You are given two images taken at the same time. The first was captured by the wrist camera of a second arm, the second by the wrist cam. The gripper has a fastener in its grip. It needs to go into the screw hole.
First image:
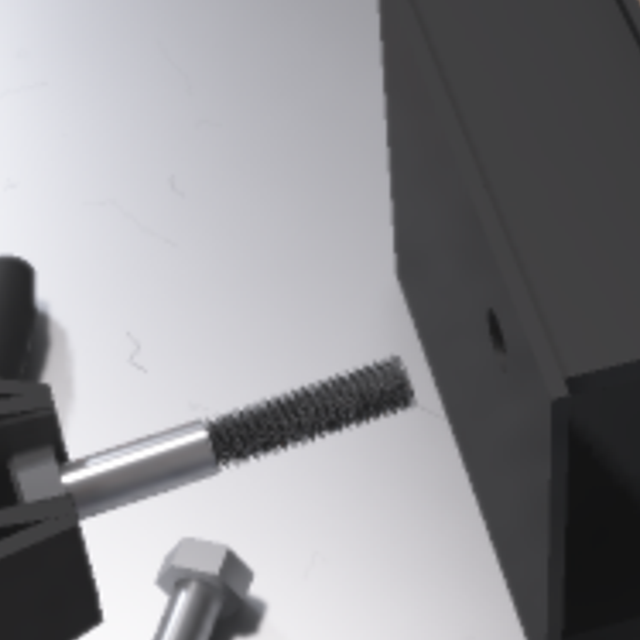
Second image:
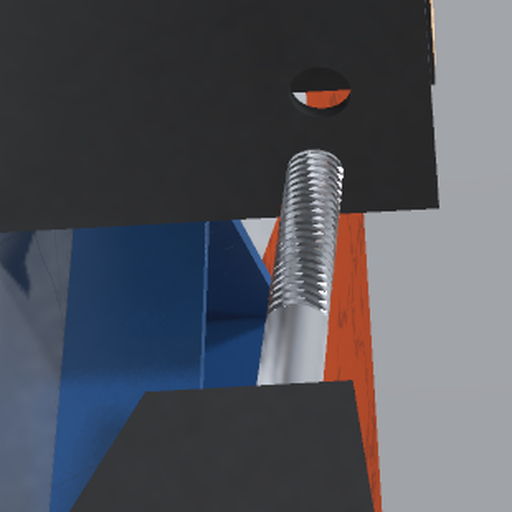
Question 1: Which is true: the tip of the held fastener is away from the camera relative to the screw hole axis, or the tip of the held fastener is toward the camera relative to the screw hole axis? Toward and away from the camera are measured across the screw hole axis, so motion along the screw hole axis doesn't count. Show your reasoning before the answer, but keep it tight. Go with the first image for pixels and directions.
The first image: tip at (406, 380), screw hole at (497, 340)
The second image: tip at (315, 168), screw hole at (320, 92)
Let g be the gap along the axis, d the offset away from the first image's camera, and s the offset downward in the first image
s ≈ 1.8 mm
In the first image it looks 9.9 mm out along the axis: 0.98 g + 0.18 d = 9.9
In the second image it looks 0.2 mm across the axis (right is positive): -0.88 d - 0.47 s = 0.2
Solving: g = 10.3 mm, d = -1.2 mm
Answer: toward
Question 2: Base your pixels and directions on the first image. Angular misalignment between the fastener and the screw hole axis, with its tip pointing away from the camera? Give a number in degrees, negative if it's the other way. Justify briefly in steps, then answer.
If it were straight, the fastener would be seen about 83° from end-on
It's seen about 81° from end-on
Its tail end leans 83 - 81 = 2° toward the camera, so its tip points away from the camera
Answer: 2
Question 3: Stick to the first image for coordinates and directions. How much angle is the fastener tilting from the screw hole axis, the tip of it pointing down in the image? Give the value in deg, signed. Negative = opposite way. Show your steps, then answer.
Tip at (406, 380)
30 mm back along its center line: (114, 477)
If it were straight, that would be at (107, 453)
The difference has a component of 25.6 px down in the image
At about 10.3 px/mm, that's 25.6 / 10.3 = 2.5 mm
Its tail end leans asin(2.5 / 30) = 5° that way, so its tip points up in the image
Answer: -5
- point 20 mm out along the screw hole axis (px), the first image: (306, 386)
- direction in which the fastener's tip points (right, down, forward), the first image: [0.92, -0.30, 0.25]
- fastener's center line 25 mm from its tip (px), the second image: (292, 364)
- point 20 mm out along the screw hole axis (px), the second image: (308, 215)
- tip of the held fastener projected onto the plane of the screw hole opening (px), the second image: (320, 108)
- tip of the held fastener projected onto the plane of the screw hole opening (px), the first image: (503, 357)
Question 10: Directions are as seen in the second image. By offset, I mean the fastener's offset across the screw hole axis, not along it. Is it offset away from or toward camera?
Away
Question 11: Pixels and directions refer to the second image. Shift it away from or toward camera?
Toward
